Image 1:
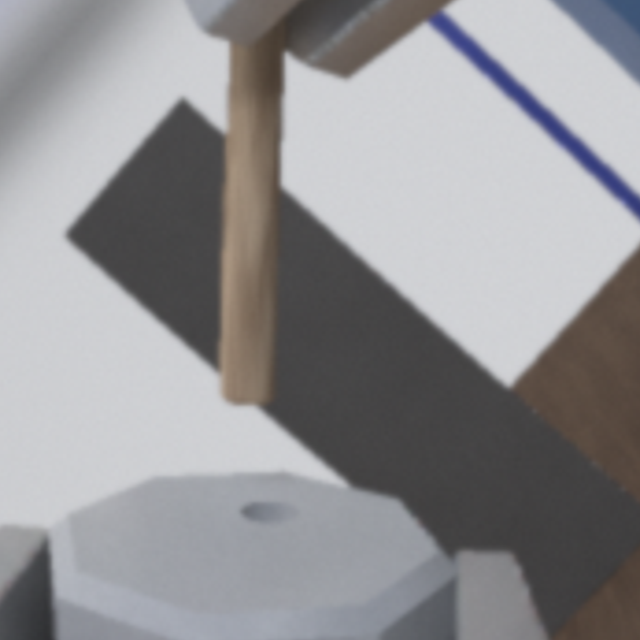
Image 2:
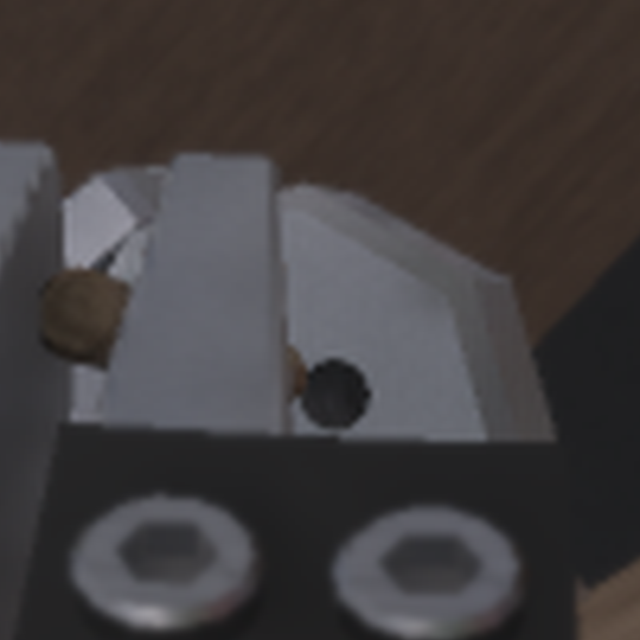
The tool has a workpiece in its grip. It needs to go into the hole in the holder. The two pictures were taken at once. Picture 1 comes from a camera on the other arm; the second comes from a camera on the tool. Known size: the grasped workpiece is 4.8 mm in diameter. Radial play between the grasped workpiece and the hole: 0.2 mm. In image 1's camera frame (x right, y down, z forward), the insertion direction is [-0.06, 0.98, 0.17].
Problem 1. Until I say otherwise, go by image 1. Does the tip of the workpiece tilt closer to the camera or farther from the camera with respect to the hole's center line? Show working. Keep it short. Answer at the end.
If it were straight, the workpiece would be seen about 73° from end-on
It's seen about 79° from end-on
Its tail end leans 79 - 73 = 6° farther from the camera, so its tip points closer to the camera
Final answer: closer
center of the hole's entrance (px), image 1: (269, 511)
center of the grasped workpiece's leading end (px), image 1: (247, 401)
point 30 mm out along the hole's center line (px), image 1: (278, 172)
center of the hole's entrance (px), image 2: (334, 395)
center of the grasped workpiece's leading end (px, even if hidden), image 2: (273, 376)
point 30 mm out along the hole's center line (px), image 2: (197, 406)
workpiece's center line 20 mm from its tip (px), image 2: (196, 352)
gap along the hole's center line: 10.0 mm
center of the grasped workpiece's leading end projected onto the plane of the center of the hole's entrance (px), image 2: (314, 374)
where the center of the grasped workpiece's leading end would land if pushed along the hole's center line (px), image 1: (246, 510)

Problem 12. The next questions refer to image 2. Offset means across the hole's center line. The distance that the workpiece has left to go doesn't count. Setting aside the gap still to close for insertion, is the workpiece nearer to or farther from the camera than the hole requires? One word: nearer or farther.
farther

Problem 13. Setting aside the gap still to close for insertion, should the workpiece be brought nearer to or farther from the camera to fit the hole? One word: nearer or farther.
nearer
